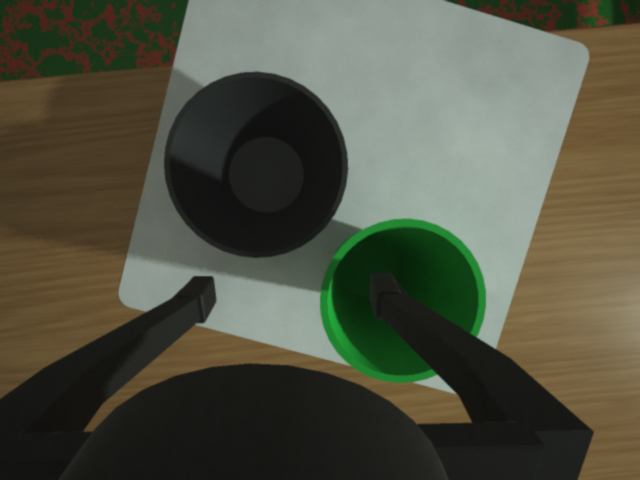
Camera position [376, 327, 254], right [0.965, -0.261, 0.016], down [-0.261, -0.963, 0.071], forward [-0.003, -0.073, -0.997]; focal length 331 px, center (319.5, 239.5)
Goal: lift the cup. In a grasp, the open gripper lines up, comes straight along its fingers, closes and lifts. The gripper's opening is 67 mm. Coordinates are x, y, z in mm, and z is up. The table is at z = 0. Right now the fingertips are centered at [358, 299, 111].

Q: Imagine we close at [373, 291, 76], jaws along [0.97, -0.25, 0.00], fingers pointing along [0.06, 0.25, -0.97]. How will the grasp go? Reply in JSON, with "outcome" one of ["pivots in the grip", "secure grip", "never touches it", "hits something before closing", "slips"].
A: {"outcome": "secure grip"}
